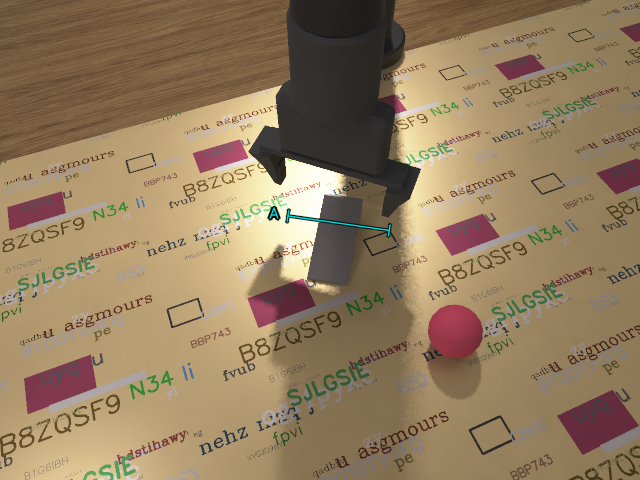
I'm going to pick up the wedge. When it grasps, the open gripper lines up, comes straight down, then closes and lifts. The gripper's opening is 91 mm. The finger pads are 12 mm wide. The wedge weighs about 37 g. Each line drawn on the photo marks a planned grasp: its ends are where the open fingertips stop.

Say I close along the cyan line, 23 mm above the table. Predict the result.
The fingers miss it, and close on air.

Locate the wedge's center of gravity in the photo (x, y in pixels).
[337, 231]
